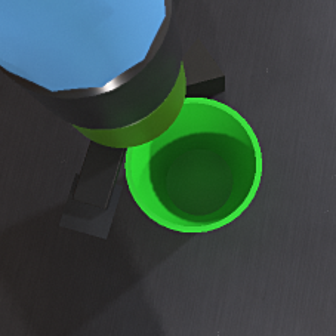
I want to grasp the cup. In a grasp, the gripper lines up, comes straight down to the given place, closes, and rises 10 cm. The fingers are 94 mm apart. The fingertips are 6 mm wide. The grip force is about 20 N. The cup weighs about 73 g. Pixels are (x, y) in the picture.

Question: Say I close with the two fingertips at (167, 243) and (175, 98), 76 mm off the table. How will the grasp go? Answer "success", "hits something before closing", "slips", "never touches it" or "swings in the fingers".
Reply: success
